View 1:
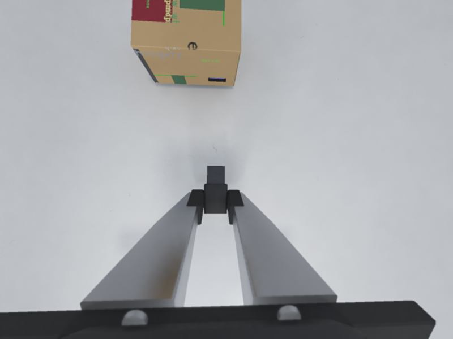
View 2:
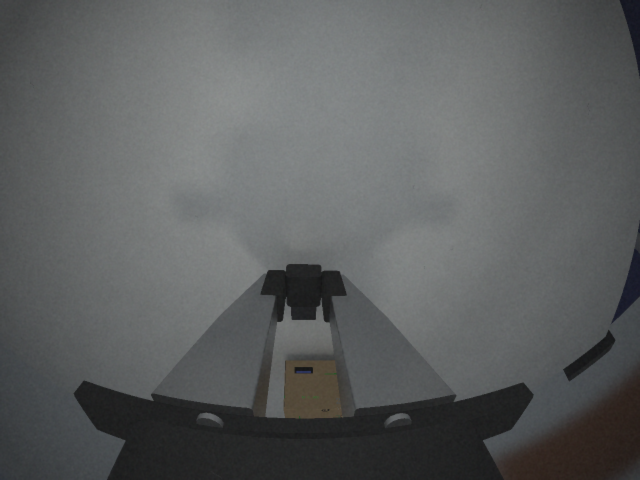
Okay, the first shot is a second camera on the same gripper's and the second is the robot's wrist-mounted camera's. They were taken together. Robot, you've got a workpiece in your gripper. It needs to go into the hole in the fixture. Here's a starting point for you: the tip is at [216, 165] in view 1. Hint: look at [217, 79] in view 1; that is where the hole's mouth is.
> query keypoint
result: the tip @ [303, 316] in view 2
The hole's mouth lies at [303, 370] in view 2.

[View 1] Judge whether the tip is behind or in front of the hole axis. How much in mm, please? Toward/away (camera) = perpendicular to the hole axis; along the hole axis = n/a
in front, 0.2 mm
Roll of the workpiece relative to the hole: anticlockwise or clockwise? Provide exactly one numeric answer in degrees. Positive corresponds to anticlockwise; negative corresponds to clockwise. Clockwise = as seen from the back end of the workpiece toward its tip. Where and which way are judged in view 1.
0.0
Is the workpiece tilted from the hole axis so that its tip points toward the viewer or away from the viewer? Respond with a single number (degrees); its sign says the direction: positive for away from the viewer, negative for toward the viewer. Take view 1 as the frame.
+0.1
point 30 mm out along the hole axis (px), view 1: [216, 122]
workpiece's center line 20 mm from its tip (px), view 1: [215, 195]
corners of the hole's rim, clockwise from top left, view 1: [207, 77], [226, 78], [226, 82], [208, 81]
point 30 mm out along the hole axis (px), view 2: [303, 347]
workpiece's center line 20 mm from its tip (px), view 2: [303, 289]
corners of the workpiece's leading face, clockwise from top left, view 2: [291, 313], [315, 313], [315, 320], [291, 320]
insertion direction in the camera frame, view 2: [-0.04, 0.81, 0.58]
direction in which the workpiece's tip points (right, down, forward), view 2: [-0.04, 0.81, 0.58]
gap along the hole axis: 59.3 mm
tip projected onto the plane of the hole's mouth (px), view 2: [303, 370]
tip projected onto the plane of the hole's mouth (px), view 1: [217, 79]
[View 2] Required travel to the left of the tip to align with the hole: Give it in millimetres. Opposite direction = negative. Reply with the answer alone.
0.0
